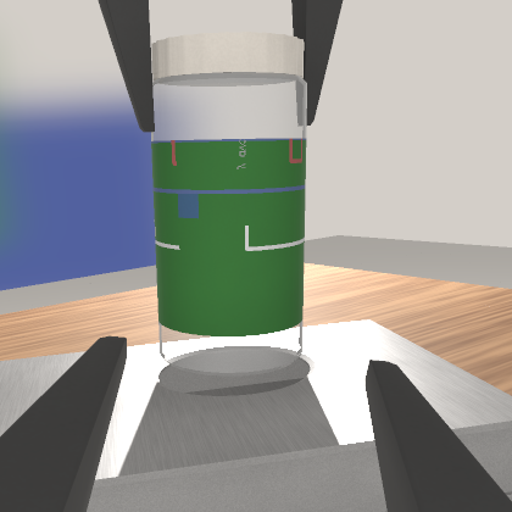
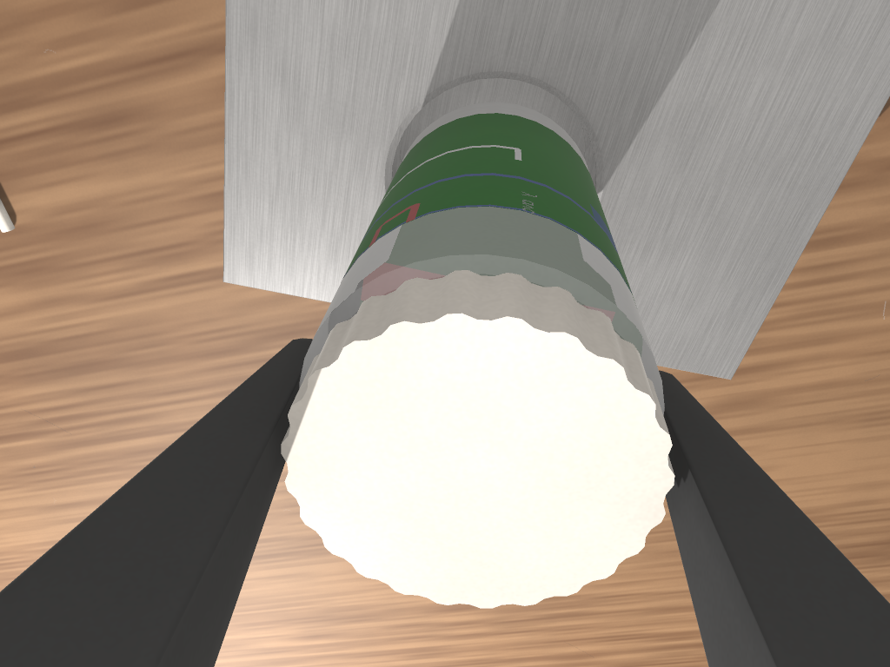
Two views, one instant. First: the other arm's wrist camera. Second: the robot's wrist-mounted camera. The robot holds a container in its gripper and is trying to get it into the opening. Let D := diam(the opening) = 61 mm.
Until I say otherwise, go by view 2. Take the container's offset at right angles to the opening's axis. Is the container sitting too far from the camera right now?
Yes
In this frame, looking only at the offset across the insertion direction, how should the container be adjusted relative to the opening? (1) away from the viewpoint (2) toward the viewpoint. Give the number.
2
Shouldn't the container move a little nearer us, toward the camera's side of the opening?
Yes
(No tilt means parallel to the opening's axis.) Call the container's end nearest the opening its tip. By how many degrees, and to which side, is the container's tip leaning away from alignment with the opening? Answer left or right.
2 degrees, right
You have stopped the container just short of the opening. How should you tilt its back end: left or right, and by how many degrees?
Right, 2°
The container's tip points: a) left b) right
b
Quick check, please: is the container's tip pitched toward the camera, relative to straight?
No
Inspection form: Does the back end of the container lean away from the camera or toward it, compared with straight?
The back end leans 2° toward the camera.
